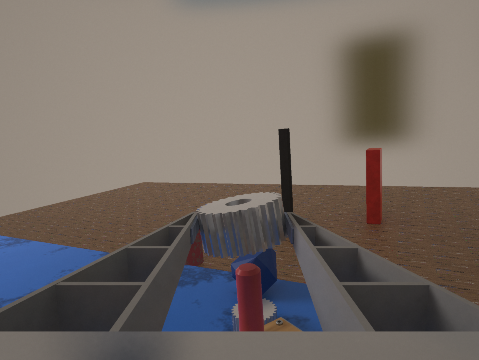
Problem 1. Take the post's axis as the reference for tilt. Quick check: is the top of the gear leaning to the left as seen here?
Yes.
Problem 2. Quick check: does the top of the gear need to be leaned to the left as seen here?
No.
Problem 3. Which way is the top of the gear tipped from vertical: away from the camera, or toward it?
away
